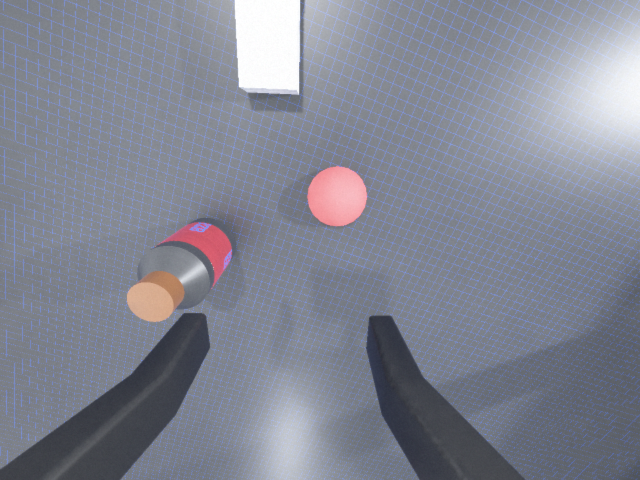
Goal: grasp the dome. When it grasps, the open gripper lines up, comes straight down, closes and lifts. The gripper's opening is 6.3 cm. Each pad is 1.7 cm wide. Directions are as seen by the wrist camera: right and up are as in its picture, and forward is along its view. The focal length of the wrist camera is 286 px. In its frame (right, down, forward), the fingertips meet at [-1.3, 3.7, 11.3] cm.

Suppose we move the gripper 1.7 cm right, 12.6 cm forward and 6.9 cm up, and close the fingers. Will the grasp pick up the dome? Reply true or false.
false
